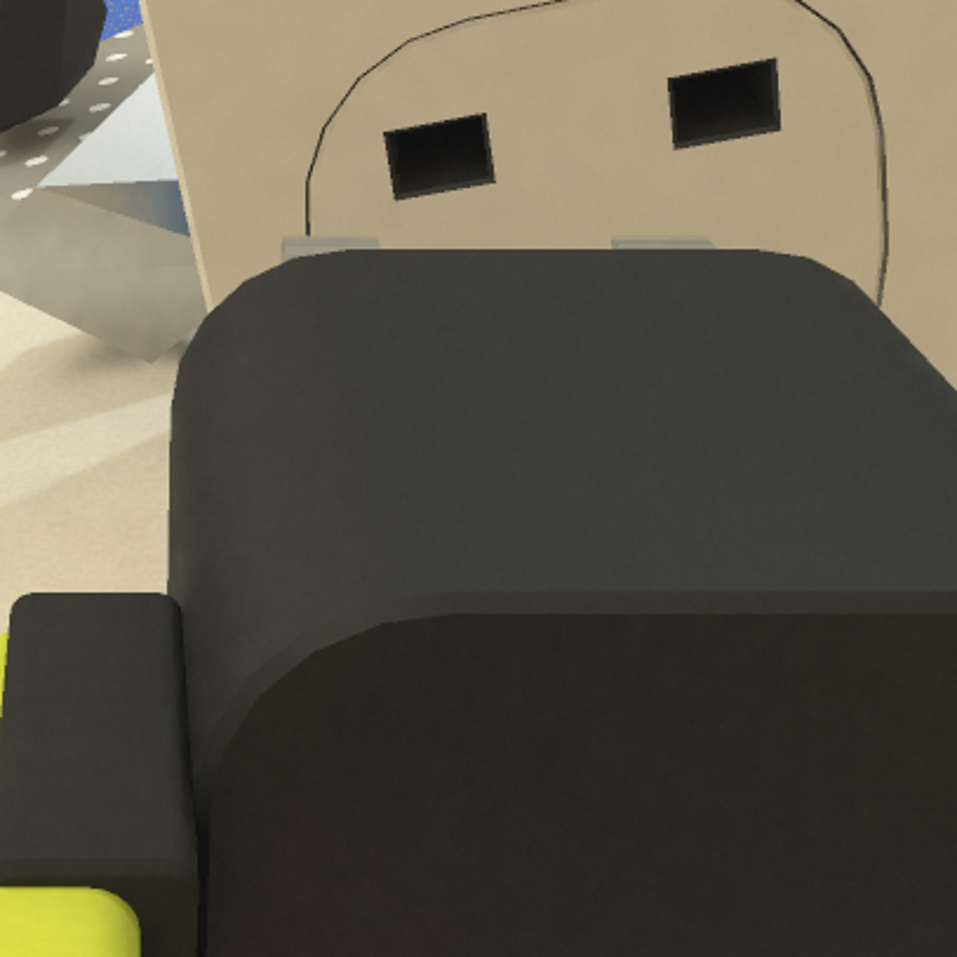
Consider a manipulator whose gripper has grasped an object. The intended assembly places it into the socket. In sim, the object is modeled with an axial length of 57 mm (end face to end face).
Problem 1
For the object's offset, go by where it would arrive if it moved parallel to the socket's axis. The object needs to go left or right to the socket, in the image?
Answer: Right

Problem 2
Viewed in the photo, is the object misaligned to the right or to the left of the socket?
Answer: Left

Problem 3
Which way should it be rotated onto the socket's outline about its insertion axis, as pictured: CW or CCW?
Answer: CCW

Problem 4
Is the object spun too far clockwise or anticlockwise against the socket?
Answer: clockwise

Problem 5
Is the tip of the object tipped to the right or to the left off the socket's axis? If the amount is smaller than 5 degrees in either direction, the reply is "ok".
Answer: Left

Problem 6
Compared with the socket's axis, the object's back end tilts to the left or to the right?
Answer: Right

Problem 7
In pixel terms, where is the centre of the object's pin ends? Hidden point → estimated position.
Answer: [476, 391]

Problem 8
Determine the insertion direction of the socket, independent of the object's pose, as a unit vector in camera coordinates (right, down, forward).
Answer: [0.12, -0.51, 0.85]

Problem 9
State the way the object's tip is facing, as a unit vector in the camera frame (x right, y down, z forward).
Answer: [0.00, -0.50, 0.87]

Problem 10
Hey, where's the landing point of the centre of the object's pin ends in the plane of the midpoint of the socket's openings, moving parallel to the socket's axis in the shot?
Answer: [460, 251]

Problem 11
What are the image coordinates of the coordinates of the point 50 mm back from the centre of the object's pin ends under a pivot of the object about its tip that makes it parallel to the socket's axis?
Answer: [527, 840]
